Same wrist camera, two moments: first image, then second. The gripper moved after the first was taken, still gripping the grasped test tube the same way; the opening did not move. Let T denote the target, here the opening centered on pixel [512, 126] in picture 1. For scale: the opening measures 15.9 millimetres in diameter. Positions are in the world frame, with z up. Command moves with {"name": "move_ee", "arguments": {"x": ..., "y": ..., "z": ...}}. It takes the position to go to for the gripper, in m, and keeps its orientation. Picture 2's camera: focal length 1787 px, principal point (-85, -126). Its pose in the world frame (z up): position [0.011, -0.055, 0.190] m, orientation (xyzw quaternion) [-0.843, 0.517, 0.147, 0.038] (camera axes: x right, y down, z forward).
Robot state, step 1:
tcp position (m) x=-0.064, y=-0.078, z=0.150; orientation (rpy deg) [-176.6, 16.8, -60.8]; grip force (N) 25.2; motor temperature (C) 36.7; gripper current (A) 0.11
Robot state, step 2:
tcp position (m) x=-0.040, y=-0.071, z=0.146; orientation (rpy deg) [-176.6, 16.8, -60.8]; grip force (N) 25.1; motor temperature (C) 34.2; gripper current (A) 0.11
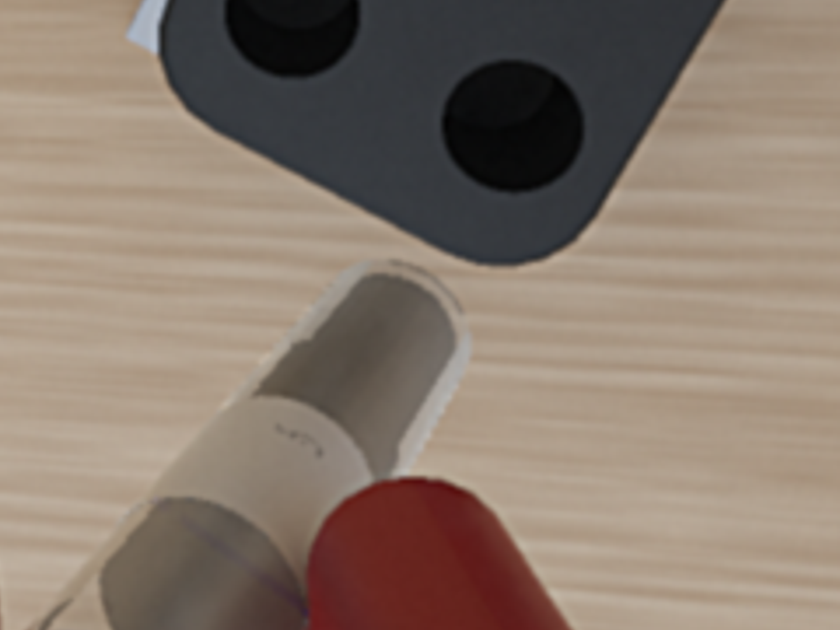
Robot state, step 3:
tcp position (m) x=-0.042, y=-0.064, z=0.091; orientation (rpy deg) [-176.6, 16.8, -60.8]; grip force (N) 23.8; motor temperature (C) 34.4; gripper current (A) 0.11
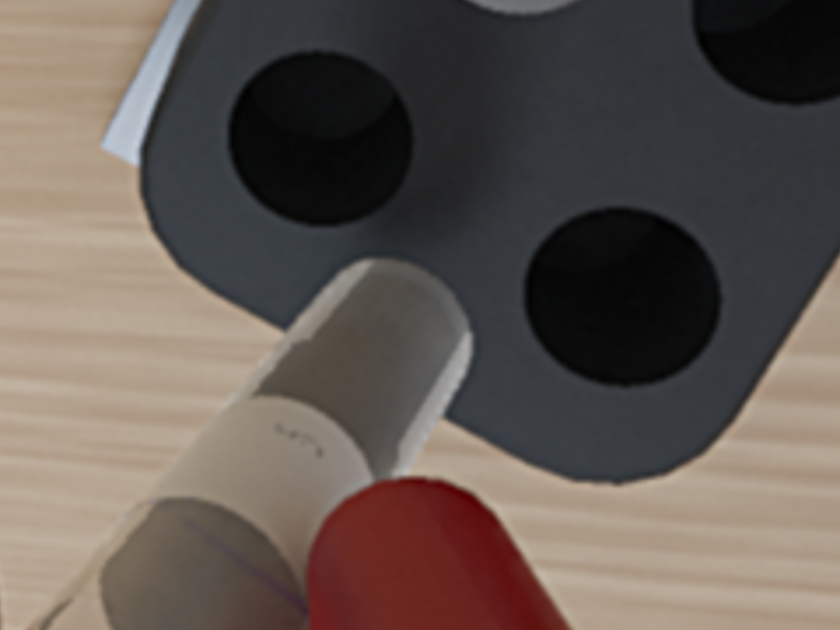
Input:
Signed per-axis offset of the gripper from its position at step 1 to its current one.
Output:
x=0.022, y=0.014, z=-0.059
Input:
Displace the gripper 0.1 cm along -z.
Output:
{"name": "move_ee", "arguments": {"x": -0.042, "y": -0.064, "z": 0.090}}
